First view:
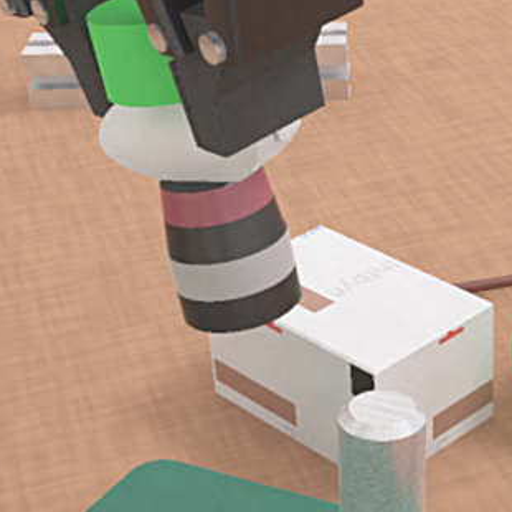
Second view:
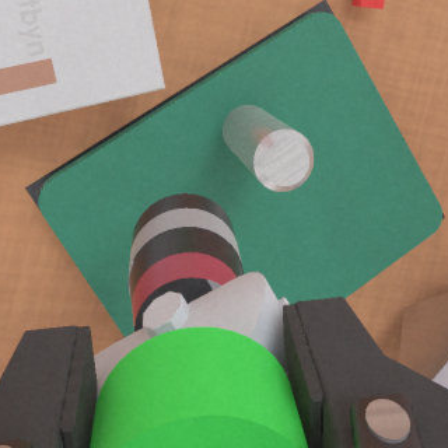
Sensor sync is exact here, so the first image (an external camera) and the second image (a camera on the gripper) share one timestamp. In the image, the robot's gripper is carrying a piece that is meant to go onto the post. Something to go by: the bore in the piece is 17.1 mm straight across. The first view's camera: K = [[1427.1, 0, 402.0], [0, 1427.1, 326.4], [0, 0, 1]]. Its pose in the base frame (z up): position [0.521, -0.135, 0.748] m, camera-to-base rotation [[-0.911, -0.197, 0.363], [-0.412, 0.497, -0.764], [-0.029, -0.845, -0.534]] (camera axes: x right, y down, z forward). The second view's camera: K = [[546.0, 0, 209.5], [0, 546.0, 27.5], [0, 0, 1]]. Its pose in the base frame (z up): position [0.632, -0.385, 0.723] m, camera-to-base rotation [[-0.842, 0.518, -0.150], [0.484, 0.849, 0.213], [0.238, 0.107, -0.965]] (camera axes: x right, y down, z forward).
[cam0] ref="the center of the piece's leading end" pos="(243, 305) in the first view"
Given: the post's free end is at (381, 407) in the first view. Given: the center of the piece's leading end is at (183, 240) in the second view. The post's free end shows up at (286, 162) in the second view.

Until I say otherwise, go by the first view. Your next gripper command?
Swing the piece's back end 10° right, pivoting on its leading end. Shift the piece 2.43 cm right and 1.75 cm towards the camera. Then guide it straight on.
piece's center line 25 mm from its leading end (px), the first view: (212, 178)
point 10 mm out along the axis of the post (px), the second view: (301, 175)
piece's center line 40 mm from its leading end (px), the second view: (194, 395)
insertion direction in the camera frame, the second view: [-0.20, -0.04, 0.98]
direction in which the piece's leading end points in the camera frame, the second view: [-0.09, -0.17, 0.98]
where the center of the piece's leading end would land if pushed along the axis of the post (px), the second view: (175, 219)
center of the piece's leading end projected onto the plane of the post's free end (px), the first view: (246, 362)
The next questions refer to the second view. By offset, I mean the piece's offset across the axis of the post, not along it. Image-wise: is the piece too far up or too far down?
Too far down
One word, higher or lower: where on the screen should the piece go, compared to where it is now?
higher
